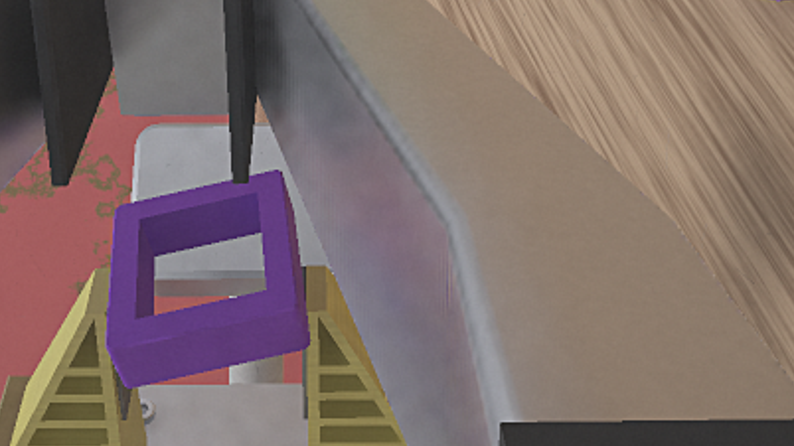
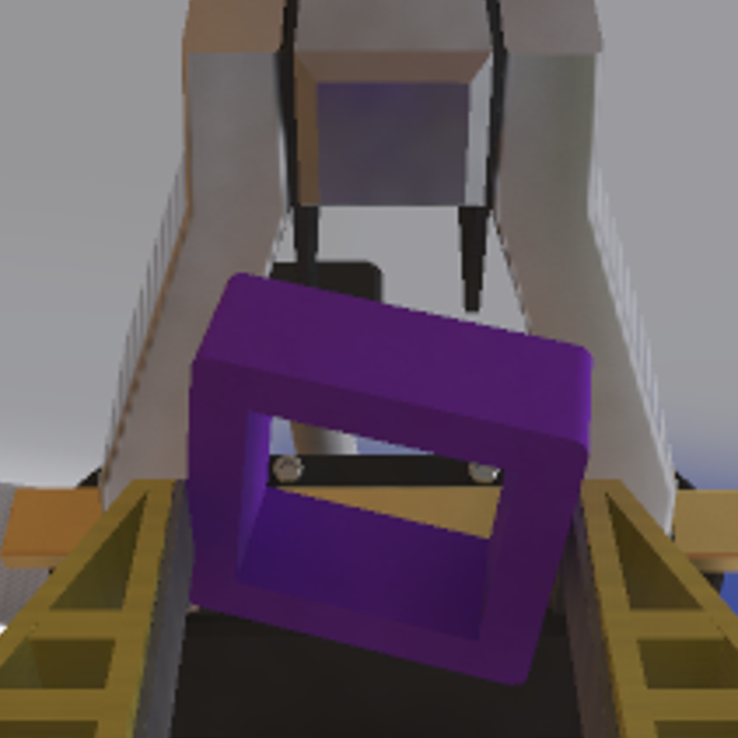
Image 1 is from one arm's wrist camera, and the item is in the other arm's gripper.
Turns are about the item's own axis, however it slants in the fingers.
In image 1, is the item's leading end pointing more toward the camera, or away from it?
Toward

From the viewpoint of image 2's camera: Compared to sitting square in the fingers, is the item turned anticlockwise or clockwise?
Clockwise
